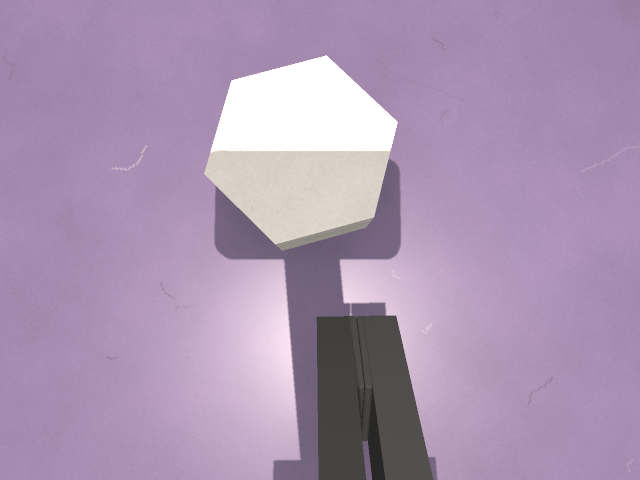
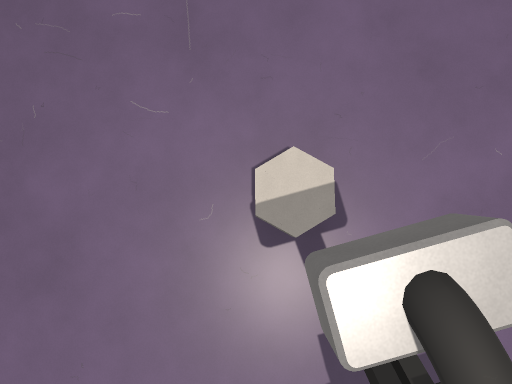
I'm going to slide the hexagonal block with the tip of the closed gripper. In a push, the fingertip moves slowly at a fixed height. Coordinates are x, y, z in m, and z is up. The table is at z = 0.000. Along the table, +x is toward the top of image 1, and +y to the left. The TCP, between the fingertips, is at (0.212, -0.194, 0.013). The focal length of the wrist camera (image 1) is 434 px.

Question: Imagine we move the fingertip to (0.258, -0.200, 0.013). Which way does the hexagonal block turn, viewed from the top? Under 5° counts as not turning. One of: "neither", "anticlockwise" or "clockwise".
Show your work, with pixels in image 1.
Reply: The push goes from (355, 343) to (374, 182).
In image 1, it goes mostly up.
The center of mass is at (302, 159).
The push's line passes right of the center of mass.
Pushing up, right of the center of mass, turns it counterclockwise.
Answer: anticlockwise
